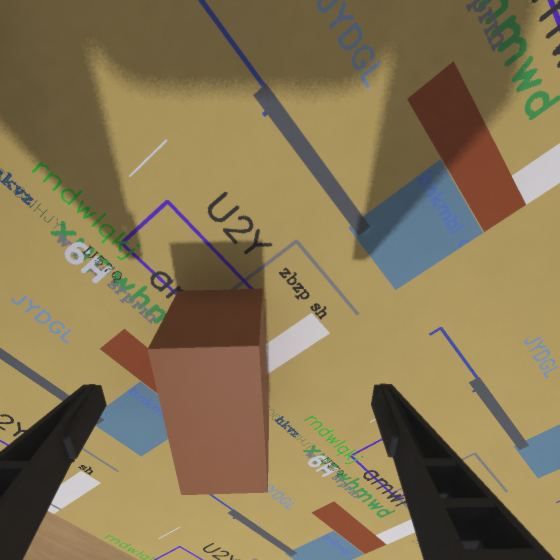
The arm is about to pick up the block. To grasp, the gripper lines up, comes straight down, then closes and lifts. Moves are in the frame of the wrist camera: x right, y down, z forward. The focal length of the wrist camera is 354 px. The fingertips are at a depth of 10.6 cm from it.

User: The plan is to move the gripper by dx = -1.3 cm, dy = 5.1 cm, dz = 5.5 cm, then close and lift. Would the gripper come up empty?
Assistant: Yes.

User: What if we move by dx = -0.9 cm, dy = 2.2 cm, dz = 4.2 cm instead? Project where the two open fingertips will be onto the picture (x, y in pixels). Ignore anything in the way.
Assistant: [133, 414] and [325, 414]

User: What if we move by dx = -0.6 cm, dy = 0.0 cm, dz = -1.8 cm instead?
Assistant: [44, 415] and [365, 414]

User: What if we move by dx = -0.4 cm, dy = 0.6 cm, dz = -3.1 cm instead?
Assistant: [13, 473] and [393, 471]
